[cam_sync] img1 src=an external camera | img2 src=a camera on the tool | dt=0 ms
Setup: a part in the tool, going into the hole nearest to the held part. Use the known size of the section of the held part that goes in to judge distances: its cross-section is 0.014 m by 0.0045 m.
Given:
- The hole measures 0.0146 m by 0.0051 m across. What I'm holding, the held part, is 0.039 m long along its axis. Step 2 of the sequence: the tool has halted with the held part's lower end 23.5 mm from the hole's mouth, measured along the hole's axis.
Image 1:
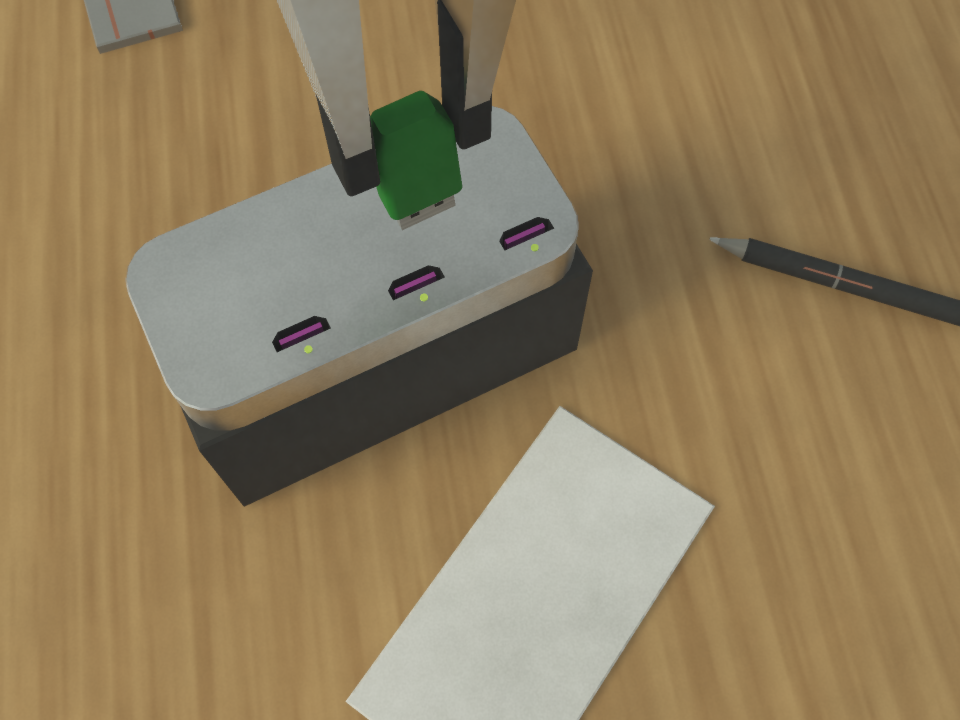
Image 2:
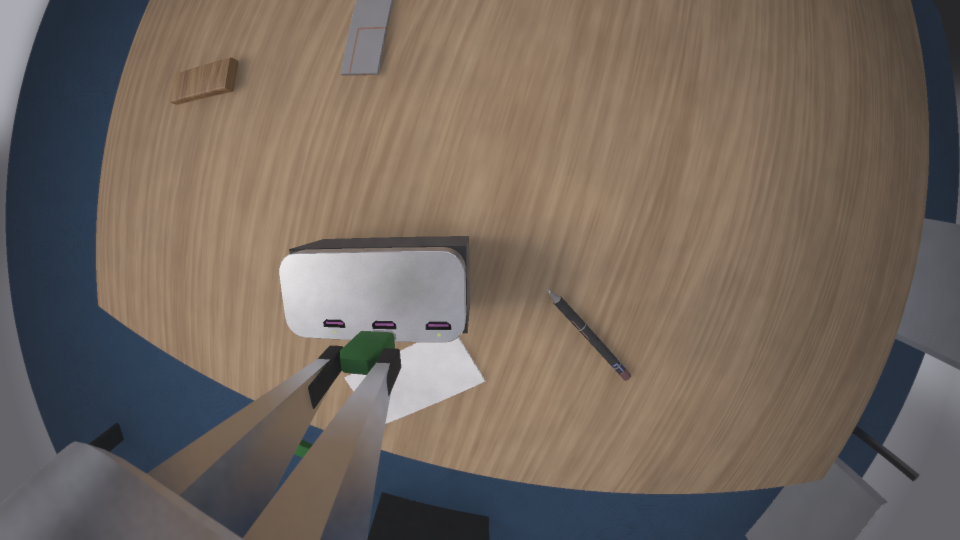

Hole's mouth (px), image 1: [414, 280]
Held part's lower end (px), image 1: [425, 211]
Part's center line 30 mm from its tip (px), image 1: [408, 137]
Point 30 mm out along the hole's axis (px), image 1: [406, 219]
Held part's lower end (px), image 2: [383, 334]
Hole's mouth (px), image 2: [384, 325]
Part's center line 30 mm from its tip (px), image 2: [361, 358]
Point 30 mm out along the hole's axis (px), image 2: [368, 345]
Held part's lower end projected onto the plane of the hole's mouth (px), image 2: [393, 318]
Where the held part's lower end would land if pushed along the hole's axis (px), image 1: [429, 259]
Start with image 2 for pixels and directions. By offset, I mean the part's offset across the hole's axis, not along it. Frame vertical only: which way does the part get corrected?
Toward the bottom
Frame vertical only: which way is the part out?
Toward the top
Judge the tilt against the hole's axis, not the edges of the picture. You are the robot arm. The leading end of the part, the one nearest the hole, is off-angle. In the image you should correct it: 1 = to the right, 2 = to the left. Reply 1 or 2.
2
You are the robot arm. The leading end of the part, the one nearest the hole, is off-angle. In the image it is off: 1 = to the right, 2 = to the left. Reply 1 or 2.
1
